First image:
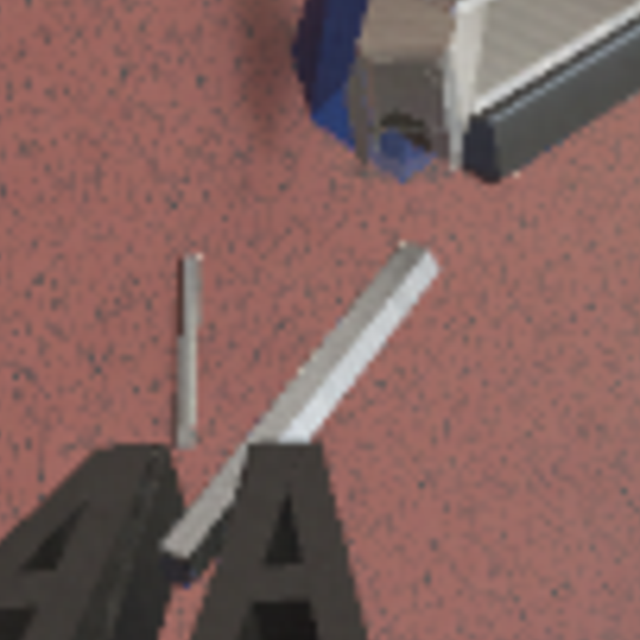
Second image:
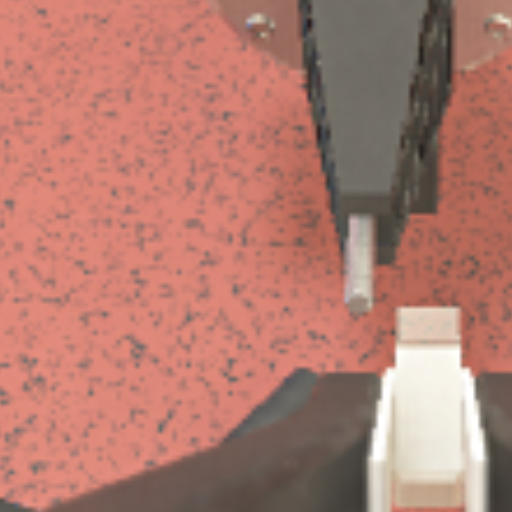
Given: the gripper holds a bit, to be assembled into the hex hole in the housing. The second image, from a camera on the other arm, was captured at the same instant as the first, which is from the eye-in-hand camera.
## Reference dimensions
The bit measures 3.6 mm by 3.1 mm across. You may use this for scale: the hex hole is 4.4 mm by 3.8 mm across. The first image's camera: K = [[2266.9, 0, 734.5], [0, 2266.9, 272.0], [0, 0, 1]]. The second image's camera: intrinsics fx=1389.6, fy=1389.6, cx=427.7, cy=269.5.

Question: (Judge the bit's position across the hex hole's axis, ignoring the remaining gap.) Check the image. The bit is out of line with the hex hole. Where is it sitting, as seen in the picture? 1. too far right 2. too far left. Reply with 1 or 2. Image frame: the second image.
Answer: 2
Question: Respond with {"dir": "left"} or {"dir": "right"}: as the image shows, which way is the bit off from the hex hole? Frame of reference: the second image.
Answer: {"dir": "left"}
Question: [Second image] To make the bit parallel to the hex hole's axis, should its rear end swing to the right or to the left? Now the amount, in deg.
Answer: right, 1.1°
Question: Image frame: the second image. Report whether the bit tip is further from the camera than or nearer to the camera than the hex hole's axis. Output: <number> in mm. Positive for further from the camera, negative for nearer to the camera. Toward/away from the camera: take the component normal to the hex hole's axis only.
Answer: -0.1
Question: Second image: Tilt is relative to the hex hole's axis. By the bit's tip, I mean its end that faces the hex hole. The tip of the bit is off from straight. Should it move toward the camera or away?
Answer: away
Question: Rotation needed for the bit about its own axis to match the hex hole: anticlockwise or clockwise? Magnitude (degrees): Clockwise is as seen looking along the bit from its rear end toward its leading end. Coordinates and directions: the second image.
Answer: Hard to tell from this view: probably between 35.0° clockwise and 1.0° clockwise. I'd look again from closer, or from another side.
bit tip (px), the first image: (417, 259)
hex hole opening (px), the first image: (400, 137)
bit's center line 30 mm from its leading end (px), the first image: (179, 560)
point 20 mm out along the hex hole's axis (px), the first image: (359, 323)
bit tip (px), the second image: (359, 304)
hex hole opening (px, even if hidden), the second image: (428, 325)
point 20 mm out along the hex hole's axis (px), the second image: (428, 207)
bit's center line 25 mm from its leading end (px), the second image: (361, 222)
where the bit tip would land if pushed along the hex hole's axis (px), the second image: (358, 323)
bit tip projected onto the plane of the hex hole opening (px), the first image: (422, 234)
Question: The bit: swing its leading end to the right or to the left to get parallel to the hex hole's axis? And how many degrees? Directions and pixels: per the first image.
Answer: left, 20.0°
